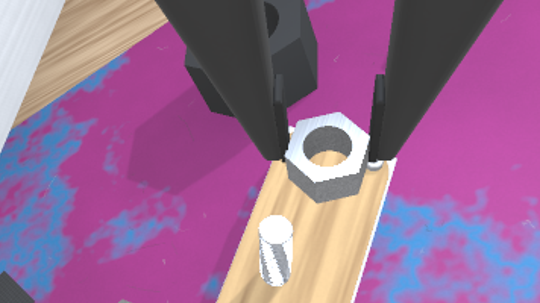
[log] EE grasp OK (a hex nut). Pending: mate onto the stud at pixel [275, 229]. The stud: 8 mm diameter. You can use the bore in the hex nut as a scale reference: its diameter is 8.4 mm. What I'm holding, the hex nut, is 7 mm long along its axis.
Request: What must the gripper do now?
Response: Swing the hex nut's tail end 7° to the right, pivoting on its leading end. Move the hex nut 9.7 mm to the left and 3.3 mm away from the viewer. Then push it straight on.
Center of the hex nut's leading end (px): (329, 170)
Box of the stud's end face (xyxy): [258, 214, 292, 244]
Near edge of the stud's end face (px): (274, 244)
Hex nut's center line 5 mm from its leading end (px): (327, 152)
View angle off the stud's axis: 29°
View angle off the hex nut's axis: 35°
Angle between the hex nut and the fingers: 6°
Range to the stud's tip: 13.4 cm
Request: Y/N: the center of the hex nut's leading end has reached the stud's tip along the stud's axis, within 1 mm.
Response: No
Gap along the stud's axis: 29.0 mm
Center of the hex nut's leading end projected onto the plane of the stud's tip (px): (317, 246)
